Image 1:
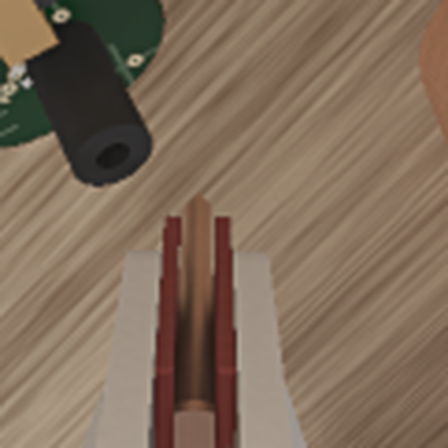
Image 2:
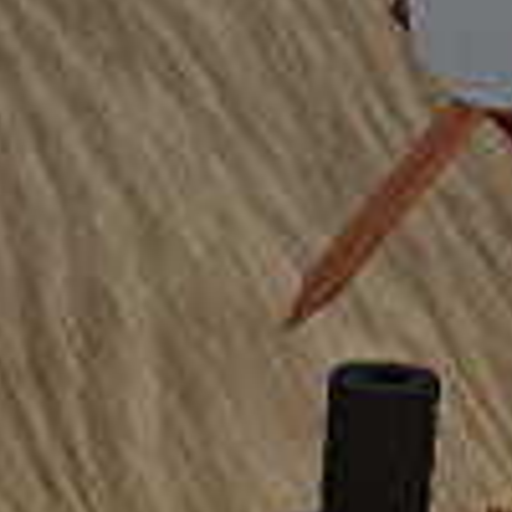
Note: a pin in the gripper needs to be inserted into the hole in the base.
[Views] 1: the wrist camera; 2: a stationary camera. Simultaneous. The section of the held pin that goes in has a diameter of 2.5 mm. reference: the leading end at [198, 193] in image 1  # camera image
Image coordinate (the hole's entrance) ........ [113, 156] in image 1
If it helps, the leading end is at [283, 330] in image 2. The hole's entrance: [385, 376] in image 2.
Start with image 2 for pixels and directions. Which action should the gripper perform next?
Tilt the pin's rear end 35 degrees to the left and 3 degrees nearer to the camera, pivoting on its leading end. Shift the pin 6.8 mm to the right and 3.0 mm further from the camera. Then push it straight in.
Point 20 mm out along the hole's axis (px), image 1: [206, 345]
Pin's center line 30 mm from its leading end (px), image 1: [195, 384]
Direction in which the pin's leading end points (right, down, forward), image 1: [-0.01, -0.24, 0.97]
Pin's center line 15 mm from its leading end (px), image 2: [429, 155]
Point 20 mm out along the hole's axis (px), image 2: [407, 81]
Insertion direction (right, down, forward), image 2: [-0.08, 0.97, 0.23]
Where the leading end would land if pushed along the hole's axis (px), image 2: [279, 382]
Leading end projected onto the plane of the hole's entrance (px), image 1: [182, 164]
